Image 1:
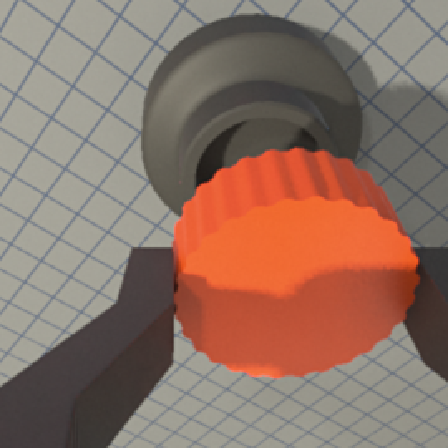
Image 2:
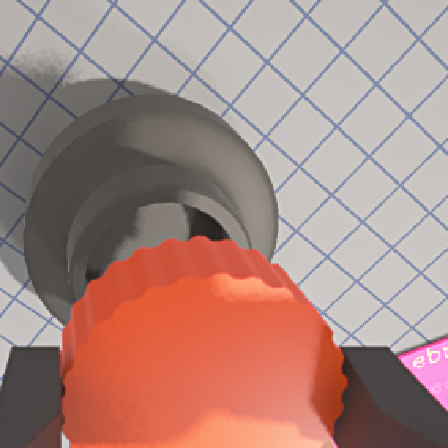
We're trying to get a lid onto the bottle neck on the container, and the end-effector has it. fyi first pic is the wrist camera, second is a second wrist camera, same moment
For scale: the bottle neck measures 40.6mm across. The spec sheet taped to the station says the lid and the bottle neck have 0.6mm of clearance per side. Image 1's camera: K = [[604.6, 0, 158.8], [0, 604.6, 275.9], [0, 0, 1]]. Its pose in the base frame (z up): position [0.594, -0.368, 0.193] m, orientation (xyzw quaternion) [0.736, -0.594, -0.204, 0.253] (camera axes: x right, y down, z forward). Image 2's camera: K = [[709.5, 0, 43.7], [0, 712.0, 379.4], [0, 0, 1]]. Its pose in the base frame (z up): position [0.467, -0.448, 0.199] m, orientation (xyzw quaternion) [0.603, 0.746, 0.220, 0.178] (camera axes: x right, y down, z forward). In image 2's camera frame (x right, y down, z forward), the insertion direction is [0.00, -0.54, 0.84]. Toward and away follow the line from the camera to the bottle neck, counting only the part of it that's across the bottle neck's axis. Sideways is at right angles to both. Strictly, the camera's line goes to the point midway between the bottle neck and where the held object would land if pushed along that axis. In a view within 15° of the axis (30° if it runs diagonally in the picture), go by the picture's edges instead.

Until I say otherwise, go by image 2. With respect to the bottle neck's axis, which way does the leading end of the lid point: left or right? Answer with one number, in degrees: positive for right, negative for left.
-1
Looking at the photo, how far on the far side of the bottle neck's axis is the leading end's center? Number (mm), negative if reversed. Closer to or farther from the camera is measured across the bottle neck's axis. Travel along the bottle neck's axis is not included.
1.5
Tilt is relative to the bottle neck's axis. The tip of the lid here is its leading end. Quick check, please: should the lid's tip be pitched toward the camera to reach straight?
Yes
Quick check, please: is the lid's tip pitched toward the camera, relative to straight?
No
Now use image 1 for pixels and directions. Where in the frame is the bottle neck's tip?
(259, 179)
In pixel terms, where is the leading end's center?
(280, 246)
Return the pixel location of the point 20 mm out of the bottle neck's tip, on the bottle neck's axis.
(271, 221)
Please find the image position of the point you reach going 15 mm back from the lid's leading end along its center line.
(292, 293)
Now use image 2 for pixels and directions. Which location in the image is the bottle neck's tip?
(161, 276)
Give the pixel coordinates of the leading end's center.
(184, 358)
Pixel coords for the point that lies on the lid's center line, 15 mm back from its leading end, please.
(199, 402)
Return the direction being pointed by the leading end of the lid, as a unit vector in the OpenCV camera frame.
[0.00, -0.50, 0.86]
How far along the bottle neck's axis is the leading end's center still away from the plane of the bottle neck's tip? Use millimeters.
32.0 mm
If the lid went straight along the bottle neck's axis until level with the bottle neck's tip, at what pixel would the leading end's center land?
(160, 283)
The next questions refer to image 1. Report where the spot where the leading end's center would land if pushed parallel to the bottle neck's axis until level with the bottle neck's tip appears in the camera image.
(260, 173)
